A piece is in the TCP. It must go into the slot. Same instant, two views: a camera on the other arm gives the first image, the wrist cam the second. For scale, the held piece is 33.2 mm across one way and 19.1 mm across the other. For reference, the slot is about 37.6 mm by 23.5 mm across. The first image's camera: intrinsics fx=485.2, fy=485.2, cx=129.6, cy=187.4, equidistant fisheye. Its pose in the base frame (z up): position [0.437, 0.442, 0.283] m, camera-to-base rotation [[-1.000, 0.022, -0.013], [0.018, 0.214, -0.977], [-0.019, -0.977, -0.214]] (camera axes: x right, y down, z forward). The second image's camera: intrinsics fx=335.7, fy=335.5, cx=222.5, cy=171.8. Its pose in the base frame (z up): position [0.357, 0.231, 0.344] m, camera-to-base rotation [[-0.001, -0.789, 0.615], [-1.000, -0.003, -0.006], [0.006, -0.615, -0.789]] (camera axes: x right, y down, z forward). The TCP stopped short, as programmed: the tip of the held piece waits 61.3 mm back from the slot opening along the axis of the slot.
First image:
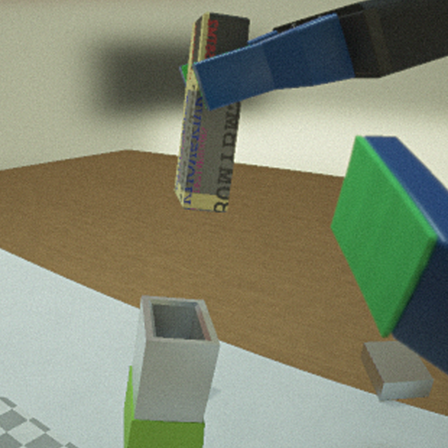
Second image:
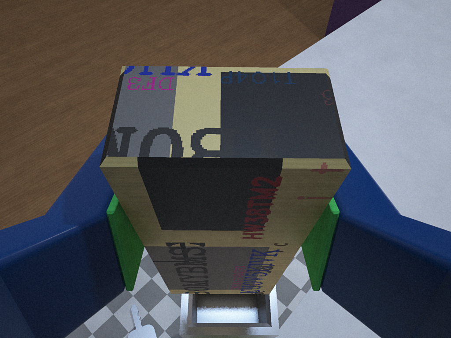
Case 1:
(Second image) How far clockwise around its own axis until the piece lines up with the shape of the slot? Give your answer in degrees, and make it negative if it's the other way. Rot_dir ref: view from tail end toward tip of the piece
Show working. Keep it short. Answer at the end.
Across its tip, its midline runs from (176, 266) to (264, 266)
Matched to the slot, that would run from (176, 266) to (264, 266)
So it's rolled about 0°
So: 0
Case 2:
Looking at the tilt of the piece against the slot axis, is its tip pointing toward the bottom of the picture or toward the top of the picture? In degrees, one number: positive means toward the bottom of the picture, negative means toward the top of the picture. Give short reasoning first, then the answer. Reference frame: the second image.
Tip at (220, 266)
50 mm back along its center line: (222, 205)
If it were straight, that would be at (220, 207)
The difference has a component of 2.5 px toward the top of the picture
At about 4.04 px/mm, that's 2.5 / 4.04 = 0.6 mm
Its tail end leans asin(0.6 / 50) = 1° that way, so its tip points toward the bottom of the picture
So: 1
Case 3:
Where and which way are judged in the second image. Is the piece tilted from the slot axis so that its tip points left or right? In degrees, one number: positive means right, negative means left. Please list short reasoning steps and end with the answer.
Tip at (220, 266)
50 mm back along its center line: (222, 205)
If it were straight, that would be at (220, 207)
The difference has a component of 2.1 px right
At about 4.42 px/mm, that's 2.1 / 4.42 = 0.5 mm
Its tail end leans asin(0.5 / 50) = 1° that way, so its tip points left
So: -1
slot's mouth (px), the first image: (177, 318)
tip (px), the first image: (198, 202)
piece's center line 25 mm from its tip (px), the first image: (205, 147)
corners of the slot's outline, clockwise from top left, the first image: (152, 300), (195, 303), (206, 338), (157, 335)
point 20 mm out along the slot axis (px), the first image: (183, 282)
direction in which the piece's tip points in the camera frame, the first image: [-0.10, 0.97, 0.20]
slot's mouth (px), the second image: (229, 297)
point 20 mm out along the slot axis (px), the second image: (230, 289)
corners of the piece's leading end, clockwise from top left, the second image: (177, 242), (263, 243), (266, 291), (174, 291)
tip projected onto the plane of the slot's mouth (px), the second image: (220, 298)
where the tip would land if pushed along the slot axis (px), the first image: (179, 322)
